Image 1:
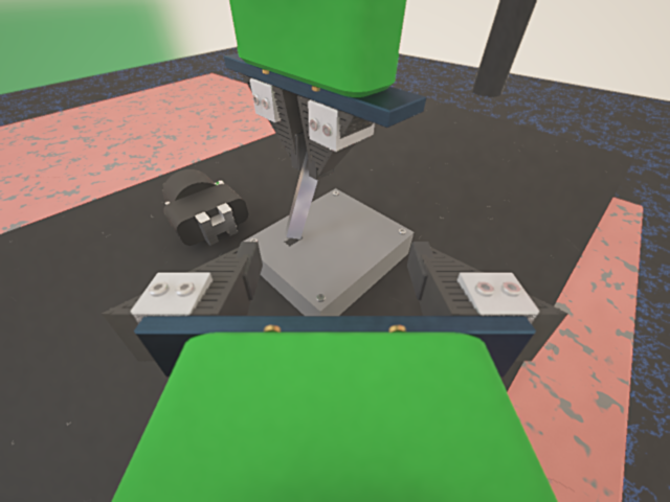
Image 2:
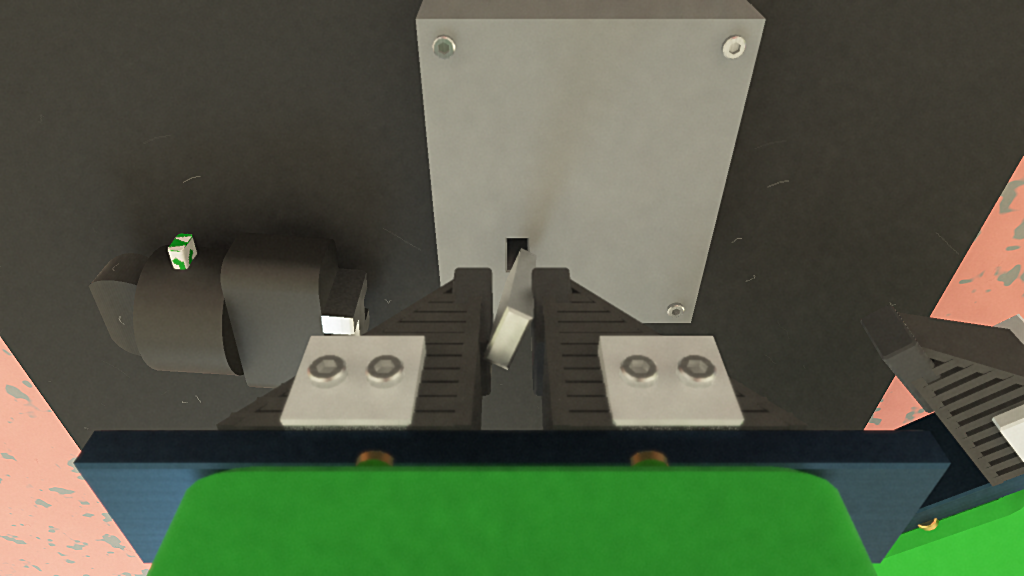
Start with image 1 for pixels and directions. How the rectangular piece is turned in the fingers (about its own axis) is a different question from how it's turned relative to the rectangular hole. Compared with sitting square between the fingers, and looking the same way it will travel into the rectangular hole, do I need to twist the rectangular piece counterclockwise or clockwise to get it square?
counterclockwise
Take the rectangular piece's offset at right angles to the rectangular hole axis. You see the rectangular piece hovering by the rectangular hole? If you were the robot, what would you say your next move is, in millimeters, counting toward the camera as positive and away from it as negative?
-2 mm
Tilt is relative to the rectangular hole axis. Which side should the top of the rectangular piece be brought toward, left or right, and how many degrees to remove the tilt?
Left, 21°
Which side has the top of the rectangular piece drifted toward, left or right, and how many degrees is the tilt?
Right, 21°
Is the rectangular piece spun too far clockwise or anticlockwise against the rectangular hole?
clockwise
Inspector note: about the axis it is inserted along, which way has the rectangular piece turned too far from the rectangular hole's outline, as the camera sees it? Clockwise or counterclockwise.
clockwise
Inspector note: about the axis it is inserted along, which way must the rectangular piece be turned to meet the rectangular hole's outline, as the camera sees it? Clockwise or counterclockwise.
counterclockwise
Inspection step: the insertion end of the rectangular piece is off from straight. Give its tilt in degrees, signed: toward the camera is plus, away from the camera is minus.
19°
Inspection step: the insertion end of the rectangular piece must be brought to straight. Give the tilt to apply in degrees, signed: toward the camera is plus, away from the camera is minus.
-19°
